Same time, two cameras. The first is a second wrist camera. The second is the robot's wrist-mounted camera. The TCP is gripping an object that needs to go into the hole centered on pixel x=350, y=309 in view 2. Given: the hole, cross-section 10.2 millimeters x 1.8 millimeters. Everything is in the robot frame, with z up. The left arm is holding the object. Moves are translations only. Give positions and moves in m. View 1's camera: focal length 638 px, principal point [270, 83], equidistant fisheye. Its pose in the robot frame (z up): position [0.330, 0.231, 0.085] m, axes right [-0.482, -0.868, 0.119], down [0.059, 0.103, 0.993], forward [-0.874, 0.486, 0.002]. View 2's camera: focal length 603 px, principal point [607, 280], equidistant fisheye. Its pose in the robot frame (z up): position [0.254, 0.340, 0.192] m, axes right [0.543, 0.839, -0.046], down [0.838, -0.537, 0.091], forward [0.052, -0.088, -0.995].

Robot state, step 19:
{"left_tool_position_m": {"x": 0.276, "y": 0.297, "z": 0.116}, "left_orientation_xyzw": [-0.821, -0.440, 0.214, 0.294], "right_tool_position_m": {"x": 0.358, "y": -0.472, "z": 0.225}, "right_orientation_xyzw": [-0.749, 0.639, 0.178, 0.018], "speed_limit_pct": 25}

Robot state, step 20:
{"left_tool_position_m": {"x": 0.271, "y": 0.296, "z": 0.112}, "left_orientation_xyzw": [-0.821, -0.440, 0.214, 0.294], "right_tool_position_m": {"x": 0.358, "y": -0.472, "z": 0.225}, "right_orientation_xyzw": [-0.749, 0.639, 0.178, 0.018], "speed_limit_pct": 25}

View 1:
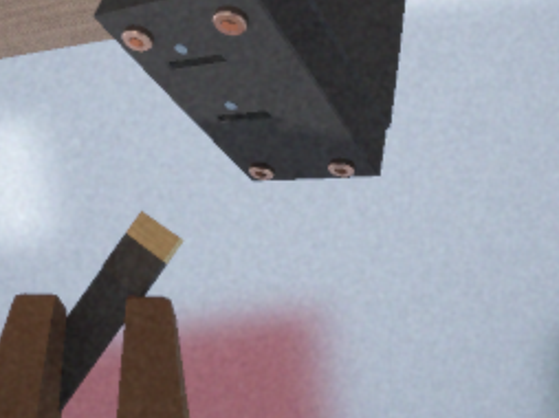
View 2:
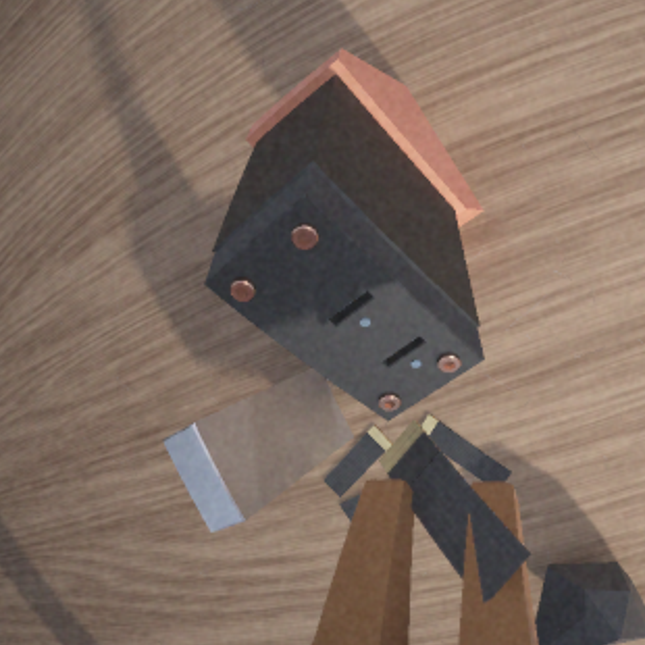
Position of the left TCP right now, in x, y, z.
{"x": 0.271, "y": 0.296, "z": 0.112}
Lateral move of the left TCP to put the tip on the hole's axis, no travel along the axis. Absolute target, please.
{"x": 0.263, "y": 0.296, "z": 0.119}
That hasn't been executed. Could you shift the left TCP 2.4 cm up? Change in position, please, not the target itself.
{"x": 0.000, "y": 0.000, "z": 0.024}
